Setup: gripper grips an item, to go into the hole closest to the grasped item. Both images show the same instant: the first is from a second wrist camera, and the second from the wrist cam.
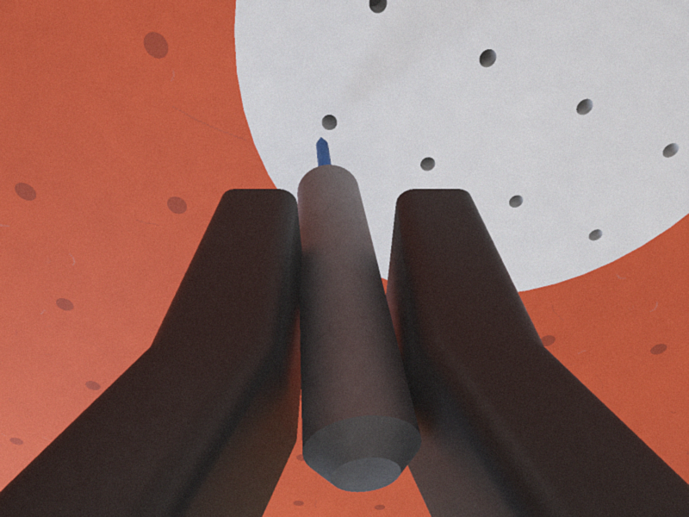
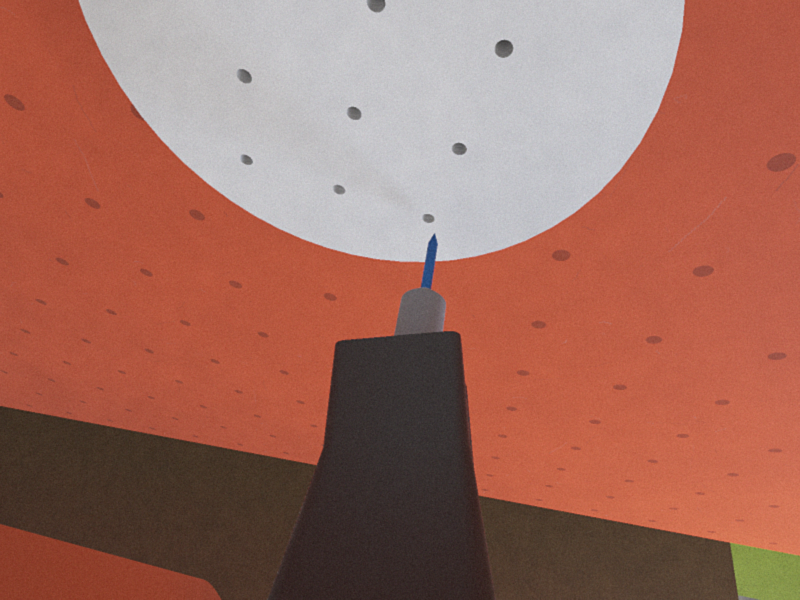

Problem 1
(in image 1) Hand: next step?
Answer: Swing the item's tail end 5.8 deg to the left and 2.5 deg toward the viewer, pivoting on its tip. Move the item 1.2 mm to the right and 2.0 mm toward the viewer. Then push it straight in.
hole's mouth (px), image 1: (329, 122)
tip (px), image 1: (321, 137)
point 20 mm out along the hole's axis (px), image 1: (325, 163)
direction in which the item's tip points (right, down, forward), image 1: [-0.10, -0.61, 0.78]
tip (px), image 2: (434, 233)
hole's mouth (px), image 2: (428, 218)
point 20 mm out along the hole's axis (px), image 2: (412, 288)
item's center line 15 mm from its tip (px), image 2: (426, 282)
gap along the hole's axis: 3.3 mm
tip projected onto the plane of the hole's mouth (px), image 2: (436, 223)
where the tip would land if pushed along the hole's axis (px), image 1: (321, 132)
